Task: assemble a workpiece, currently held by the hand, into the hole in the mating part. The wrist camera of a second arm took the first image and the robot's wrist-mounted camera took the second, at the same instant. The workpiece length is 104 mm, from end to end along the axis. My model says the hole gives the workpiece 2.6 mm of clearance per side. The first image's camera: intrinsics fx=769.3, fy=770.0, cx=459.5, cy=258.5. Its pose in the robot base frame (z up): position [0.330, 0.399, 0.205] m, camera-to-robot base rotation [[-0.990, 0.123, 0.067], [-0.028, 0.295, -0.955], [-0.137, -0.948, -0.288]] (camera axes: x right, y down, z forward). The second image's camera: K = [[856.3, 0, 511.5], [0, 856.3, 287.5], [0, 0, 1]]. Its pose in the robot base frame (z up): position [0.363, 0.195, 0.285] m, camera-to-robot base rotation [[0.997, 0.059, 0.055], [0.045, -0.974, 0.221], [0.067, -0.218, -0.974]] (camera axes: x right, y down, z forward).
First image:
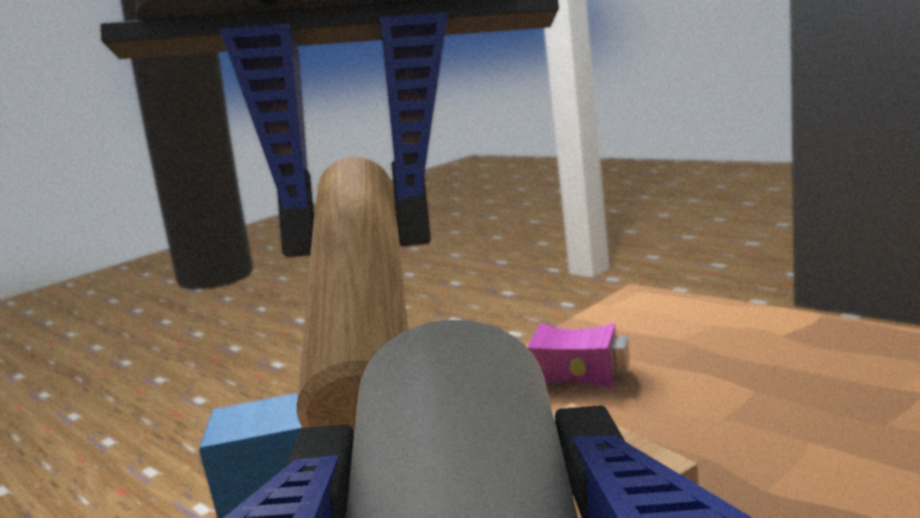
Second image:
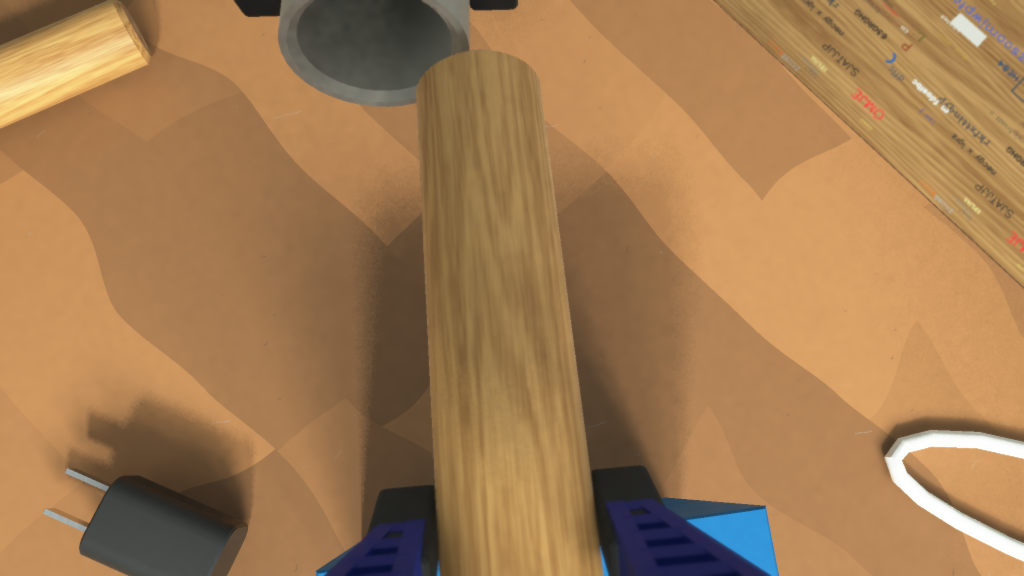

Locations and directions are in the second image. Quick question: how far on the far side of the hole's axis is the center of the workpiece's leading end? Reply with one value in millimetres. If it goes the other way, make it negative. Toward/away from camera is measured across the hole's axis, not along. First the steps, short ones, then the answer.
The second image: tip at (477, 85), hole at (375, 49)
The first image: tip at (357, 415), hole at (452, 398)
Let g be the gap along the axis, d the offset away from the second image's camera, and s the offset to the right in the second image
s ≈ 19.1 mm
In the second image it looks 4.5 mm out along the axis: 0.77 g + 0.64 d - 0.05 s = 4.5
In the first image it looks -1.9 mm out along the axis: 0.63 g - 0.77 d - 0.09 s = -1.9
Solving: g = 4.1 mm, d = 3.6 mm
So: 3.6
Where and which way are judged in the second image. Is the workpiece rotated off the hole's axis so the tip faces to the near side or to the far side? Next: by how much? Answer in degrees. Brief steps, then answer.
Tip at (477, 85)
50 mm back along its center line: (499, 329)
If it were straight, that would be at (479, 334)
The difference has a component of 4.2 px to the near side
At about 2.31 px/mm, that's 4.2 / 2.31 = 1.8 mm
Its back end leans asin(1.8 / 50) = 2° that way, so its tip points to the far side
So: 2° to the far side
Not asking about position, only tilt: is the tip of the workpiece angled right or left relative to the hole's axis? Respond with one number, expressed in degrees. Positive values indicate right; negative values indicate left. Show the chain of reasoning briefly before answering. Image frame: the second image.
Tip at (477, 85)
50 mm back along its center line: (499, 329)
If it were straight, that would be at (479, 334)
The difference has a component of 19.1 px right
At about 6.14 px/mm, that's 19.1 / 6.14 = 3.1 mm
Its back end leans asin(3.1 / 50) = 4° that way, so its tip points left
So: -4
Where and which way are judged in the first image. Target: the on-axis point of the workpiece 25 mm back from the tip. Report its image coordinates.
(356, 339)
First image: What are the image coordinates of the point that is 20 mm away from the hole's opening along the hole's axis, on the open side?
(448, 337)
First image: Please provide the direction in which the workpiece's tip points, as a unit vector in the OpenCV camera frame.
[0.12, 0.49, -0.86]
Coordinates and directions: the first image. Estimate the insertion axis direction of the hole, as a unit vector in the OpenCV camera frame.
[0.05, 0.48, -0.88]
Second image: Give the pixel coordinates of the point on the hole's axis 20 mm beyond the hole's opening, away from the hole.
(370, 141)
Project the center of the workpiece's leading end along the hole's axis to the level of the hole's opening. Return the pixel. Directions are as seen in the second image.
(477, 67)
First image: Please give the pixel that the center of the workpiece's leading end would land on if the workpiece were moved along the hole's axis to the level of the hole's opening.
(355, 429)
